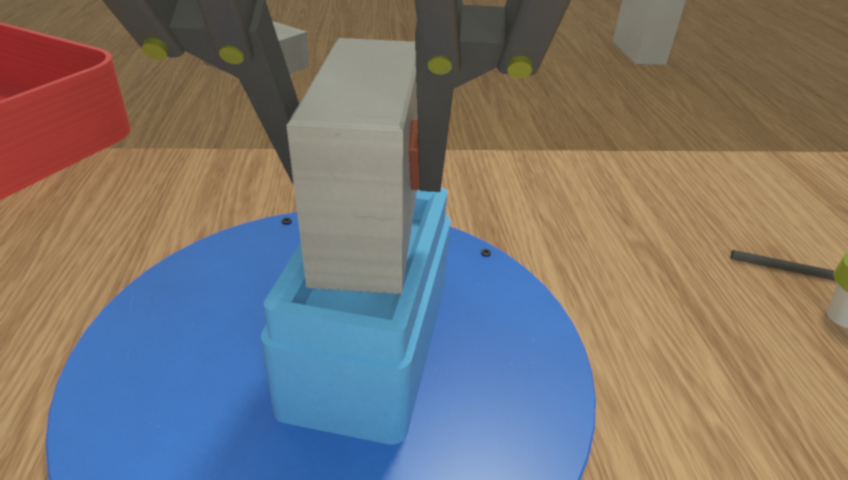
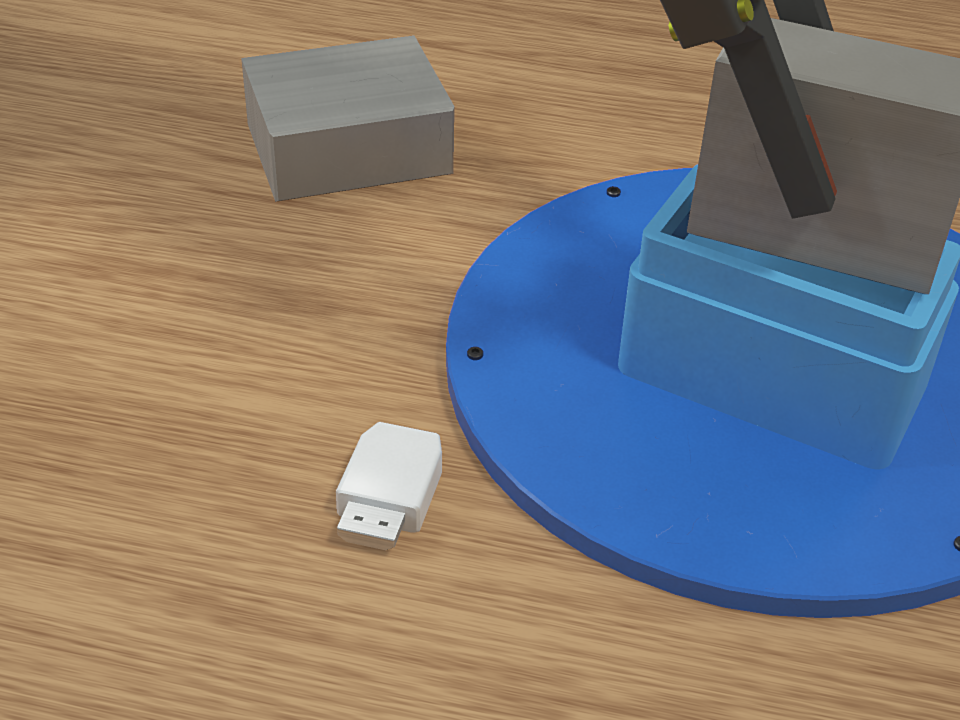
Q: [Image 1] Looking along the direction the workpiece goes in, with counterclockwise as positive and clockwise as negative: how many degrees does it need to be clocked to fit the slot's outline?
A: -7°
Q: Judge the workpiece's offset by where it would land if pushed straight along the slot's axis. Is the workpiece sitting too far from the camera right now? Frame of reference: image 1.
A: Yes
